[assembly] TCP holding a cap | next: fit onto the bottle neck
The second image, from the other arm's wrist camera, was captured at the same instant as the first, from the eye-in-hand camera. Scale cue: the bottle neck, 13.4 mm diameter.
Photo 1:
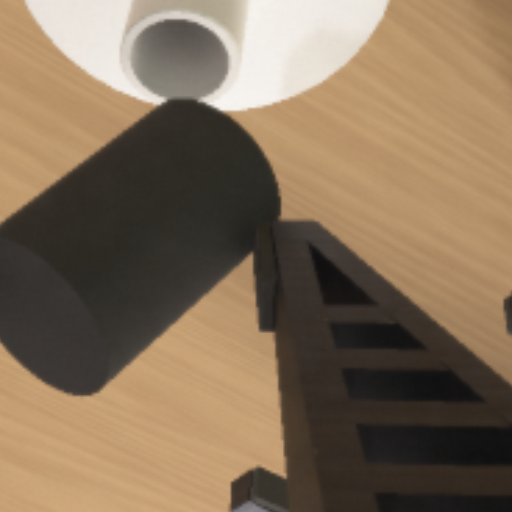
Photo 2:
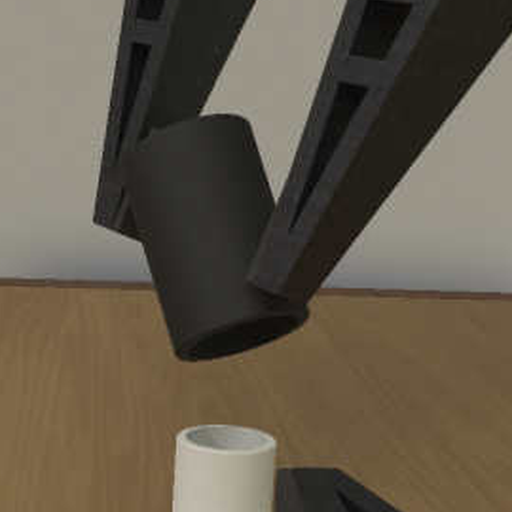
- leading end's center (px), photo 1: (212, 172)
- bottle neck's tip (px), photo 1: (179, 61)
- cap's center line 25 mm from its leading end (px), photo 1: (44, 311)
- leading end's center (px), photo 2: (242, 337)
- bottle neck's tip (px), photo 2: (226, 438)
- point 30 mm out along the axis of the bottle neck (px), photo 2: (243, 210)
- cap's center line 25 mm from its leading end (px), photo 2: (187, 156)
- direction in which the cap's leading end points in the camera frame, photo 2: [0.27, 0.95, -0.14]
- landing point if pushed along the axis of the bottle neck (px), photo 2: (234, 450)
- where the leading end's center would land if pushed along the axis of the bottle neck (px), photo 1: (225, 86)
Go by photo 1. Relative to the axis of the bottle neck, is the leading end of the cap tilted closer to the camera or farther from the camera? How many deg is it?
closer, 5°
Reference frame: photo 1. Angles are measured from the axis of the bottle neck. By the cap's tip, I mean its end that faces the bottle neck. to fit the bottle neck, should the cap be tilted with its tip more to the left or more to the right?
left
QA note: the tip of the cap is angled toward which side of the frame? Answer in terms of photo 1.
Right
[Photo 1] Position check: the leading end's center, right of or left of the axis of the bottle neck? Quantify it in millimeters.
right, 5 mm
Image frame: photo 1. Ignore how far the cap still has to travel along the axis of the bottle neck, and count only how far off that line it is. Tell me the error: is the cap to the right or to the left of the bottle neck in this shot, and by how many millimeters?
To the right, 5 millimeters
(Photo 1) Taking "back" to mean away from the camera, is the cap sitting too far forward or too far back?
too far back
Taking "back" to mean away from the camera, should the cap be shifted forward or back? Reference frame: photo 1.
forward
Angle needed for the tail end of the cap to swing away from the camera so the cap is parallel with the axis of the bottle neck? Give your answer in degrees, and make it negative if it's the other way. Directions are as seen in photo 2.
-25
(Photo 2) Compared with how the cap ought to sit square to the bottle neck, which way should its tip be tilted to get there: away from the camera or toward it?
Away from the camera
